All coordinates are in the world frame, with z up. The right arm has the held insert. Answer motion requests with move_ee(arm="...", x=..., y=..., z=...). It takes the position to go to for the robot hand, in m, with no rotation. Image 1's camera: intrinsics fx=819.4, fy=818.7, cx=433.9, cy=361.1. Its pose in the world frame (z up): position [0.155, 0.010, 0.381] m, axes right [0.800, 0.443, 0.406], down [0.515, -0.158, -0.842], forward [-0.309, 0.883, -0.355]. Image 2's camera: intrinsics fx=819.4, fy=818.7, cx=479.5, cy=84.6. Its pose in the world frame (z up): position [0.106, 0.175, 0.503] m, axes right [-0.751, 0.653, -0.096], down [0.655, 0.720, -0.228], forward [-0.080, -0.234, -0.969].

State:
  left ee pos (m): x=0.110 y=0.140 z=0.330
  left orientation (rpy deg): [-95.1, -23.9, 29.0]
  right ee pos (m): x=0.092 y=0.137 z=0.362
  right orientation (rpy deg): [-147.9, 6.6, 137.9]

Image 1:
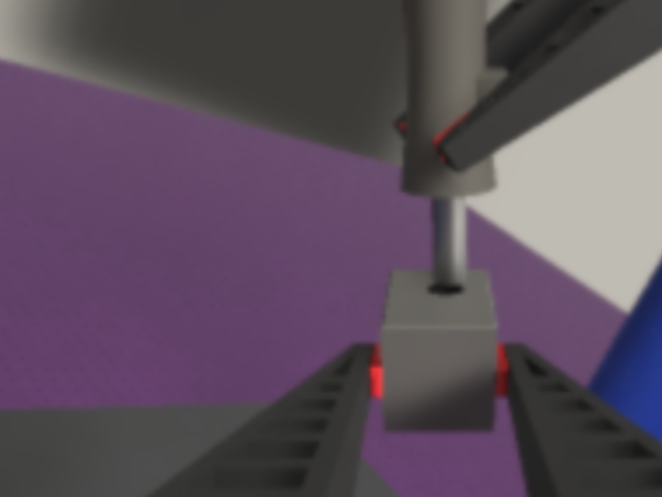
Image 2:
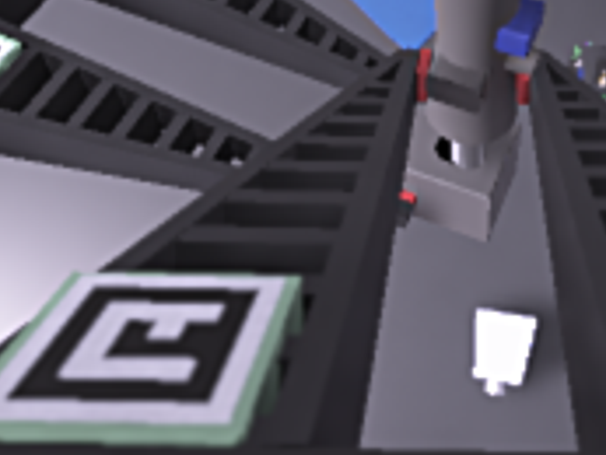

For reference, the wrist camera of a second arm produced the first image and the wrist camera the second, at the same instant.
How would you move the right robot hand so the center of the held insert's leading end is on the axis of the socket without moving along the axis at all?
move_ee(arm="right", x=0.093, y=0.133, z=0.362)
